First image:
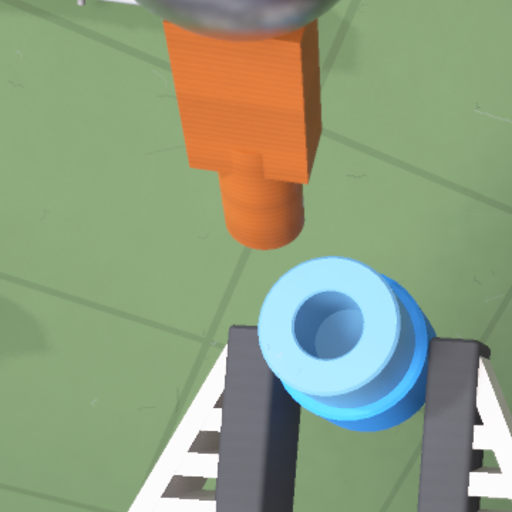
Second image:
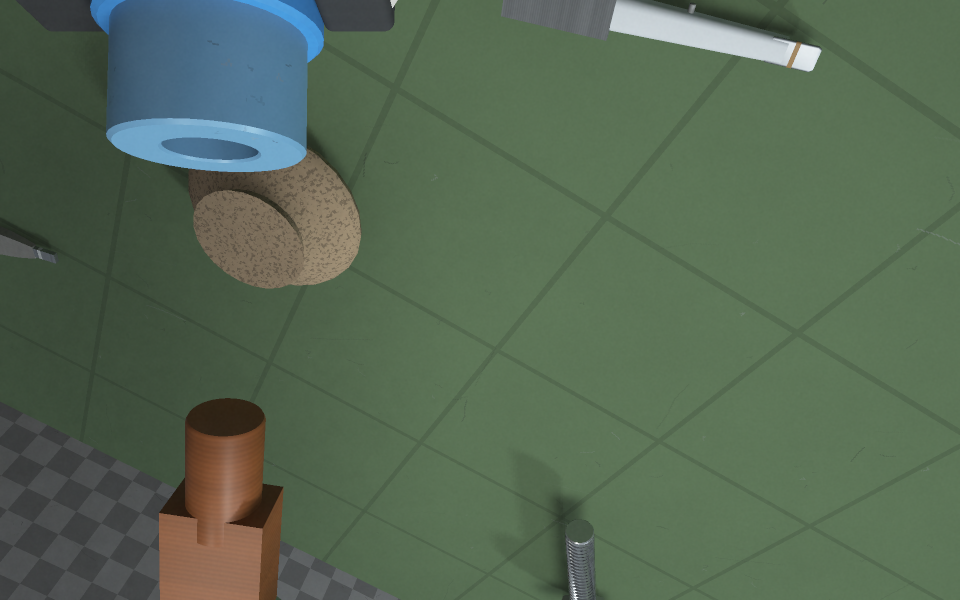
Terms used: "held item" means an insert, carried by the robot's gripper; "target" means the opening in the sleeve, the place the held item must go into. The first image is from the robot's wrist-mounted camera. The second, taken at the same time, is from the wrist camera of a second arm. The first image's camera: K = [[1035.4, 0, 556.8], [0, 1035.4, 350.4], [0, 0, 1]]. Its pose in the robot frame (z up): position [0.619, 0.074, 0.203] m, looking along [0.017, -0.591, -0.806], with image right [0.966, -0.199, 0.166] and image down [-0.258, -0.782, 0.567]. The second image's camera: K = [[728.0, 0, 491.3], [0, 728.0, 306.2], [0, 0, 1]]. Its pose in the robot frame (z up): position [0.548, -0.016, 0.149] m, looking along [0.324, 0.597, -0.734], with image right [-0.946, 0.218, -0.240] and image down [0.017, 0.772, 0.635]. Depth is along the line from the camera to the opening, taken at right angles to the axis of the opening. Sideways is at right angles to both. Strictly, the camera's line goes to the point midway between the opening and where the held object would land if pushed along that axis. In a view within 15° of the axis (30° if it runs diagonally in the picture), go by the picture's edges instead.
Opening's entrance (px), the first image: (328, 324)
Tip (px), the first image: (265, 222)
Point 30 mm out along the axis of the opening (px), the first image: (246, 252)
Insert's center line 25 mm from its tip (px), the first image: (242, 8)
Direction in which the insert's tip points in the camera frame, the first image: [-0.15, 0.57, 0.81]
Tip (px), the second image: (226, 416)
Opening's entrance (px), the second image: (210, 151)
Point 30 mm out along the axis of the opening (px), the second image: (204, 473)
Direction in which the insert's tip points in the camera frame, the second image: [0.16, -0.92, -0.37]
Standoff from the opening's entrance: 25.2 mm
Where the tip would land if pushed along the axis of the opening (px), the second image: (231, 162)
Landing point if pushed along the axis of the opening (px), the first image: (330, 288)
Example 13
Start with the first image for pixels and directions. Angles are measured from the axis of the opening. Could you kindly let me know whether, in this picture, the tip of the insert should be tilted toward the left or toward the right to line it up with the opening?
The tip should be tilted toward the right.
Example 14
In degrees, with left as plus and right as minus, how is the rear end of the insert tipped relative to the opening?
-11°
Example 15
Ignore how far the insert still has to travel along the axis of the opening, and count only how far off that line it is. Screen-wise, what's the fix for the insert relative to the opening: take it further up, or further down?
Take it further down on the screen.
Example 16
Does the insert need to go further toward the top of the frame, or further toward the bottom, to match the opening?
Further toward the bottom
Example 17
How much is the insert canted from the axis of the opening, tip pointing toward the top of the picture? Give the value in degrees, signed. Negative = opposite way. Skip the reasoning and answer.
-24
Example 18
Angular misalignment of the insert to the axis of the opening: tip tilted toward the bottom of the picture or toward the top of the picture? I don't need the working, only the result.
Down
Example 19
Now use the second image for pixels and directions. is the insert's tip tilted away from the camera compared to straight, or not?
no
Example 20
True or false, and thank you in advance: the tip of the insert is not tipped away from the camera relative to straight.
True
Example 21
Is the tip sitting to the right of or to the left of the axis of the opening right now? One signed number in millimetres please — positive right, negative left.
+1.8
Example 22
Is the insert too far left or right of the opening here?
right
